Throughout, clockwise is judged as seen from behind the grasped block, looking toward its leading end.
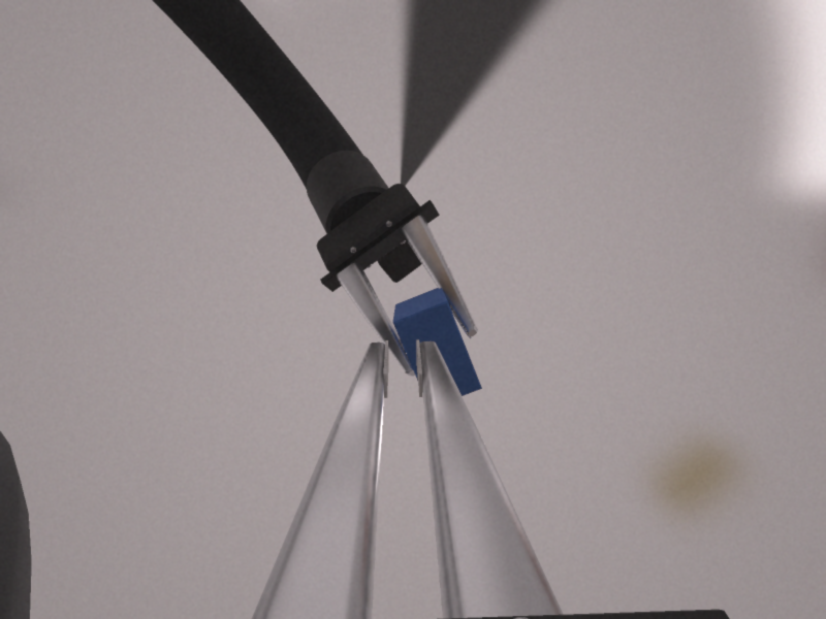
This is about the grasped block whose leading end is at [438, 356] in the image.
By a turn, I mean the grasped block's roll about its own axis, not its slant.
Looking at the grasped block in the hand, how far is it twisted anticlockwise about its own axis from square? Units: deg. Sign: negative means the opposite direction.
13
